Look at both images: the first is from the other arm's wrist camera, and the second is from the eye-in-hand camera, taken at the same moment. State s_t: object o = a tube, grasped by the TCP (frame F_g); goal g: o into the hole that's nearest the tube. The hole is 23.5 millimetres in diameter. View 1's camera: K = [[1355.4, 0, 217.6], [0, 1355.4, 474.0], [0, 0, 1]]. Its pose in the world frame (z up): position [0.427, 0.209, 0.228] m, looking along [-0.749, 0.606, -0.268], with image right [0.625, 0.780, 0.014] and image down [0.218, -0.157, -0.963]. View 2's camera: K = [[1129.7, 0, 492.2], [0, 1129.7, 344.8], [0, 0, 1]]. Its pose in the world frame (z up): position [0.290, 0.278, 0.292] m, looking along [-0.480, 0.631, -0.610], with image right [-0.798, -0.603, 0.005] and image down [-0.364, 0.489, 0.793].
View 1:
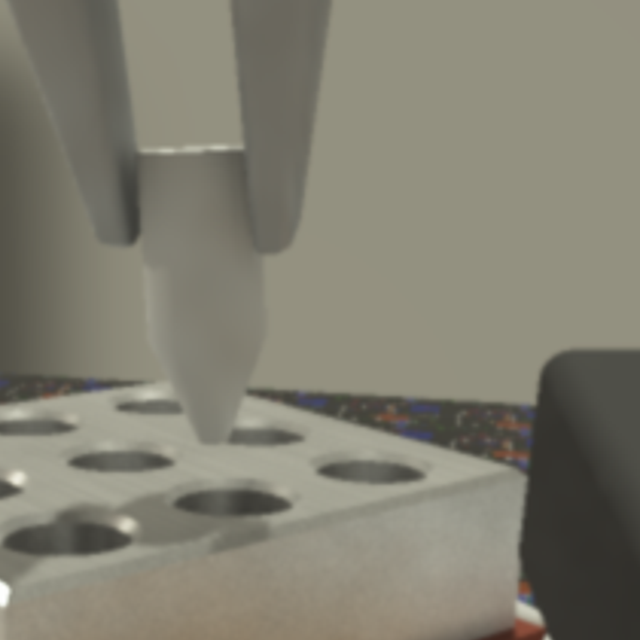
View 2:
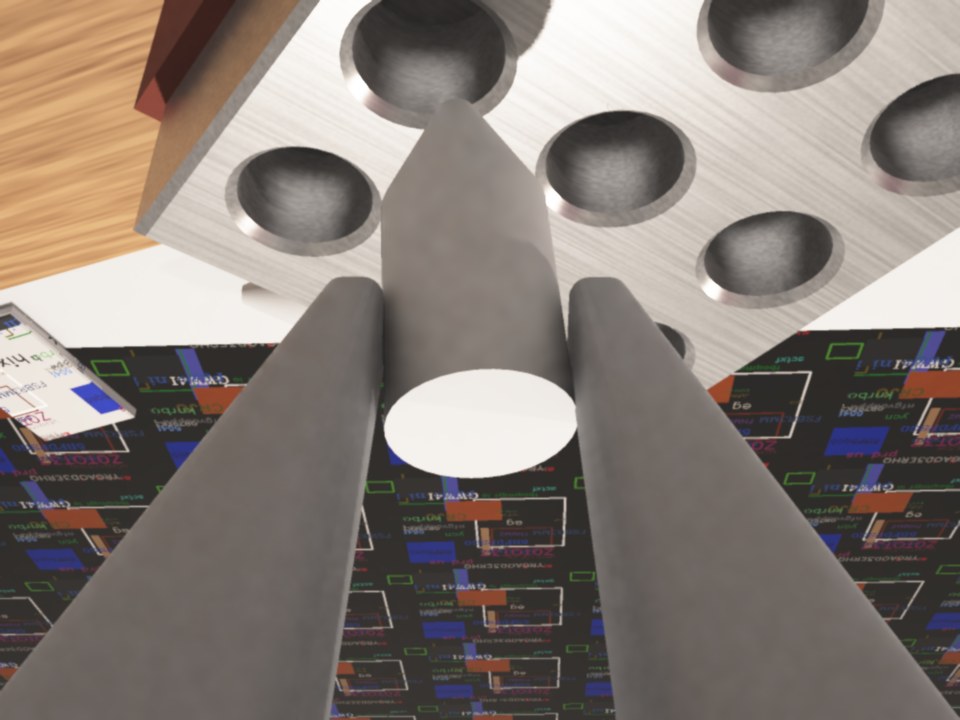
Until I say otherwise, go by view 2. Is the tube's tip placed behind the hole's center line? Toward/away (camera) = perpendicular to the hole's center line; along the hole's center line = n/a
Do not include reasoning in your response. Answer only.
Yes
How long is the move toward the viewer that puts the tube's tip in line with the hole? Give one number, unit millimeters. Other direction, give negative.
+0.7
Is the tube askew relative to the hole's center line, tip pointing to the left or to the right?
Left
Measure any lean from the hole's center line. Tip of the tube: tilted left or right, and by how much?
Left by 4°
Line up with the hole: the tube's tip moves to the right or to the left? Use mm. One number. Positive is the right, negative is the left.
-4.3
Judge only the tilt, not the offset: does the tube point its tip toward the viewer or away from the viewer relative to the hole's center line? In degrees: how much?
0°
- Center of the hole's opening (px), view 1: (232, 496)
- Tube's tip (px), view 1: (213, 441)
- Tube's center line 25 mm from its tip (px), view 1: (206, 313)
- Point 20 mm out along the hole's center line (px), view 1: (234, 396)
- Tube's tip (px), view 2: (455, 113)
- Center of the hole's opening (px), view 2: (428, 62)
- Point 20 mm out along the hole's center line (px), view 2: (424, 153)
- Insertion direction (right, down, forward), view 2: [0.00, -0.79, 0.61]
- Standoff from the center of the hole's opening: 10.5 mm
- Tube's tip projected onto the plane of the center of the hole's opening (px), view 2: (456, 67)
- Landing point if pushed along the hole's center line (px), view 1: (212, 493)
